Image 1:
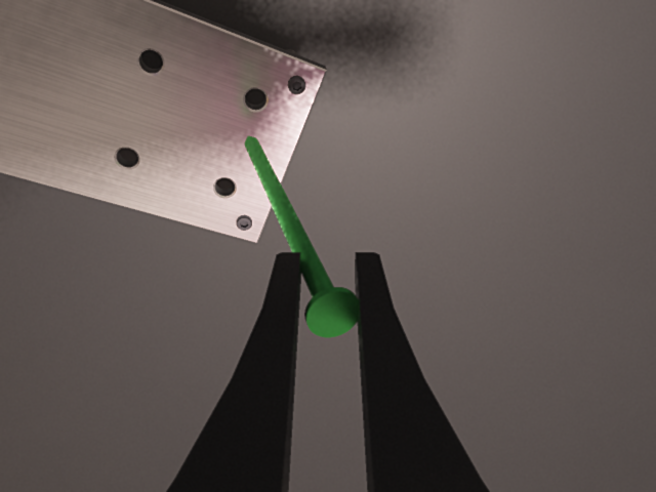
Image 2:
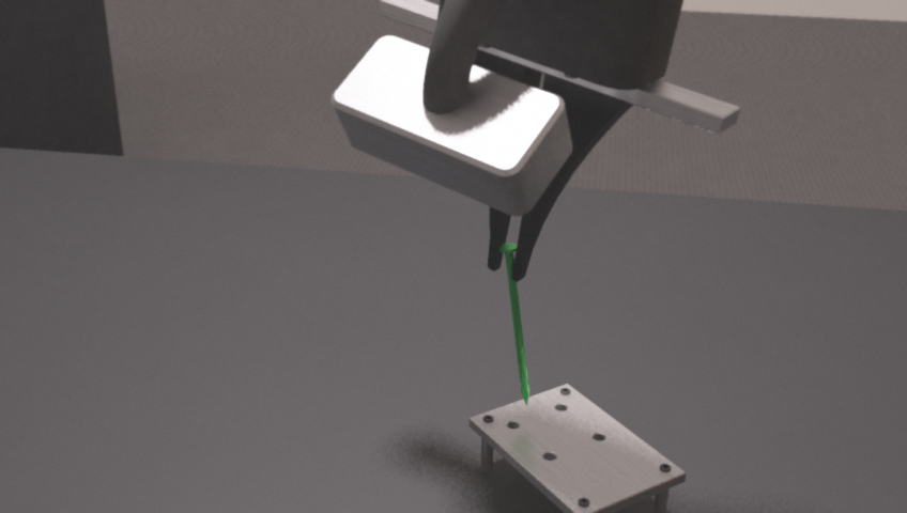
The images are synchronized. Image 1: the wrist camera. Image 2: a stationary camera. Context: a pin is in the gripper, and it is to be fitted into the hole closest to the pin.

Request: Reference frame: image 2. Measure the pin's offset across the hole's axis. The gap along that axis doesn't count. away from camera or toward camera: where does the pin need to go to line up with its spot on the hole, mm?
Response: toward camera, 4.3 mm
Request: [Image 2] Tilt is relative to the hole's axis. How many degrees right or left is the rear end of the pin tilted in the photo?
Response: 8° left.
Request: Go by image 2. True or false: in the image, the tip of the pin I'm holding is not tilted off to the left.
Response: True
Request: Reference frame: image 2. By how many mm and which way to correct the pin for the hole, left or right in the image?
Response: 5.1 mm left
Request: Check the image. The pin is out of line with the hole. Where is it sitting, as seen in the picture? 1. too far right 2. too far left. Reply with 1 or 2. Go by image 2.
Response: 1
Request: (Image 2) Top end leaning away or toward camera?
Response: away
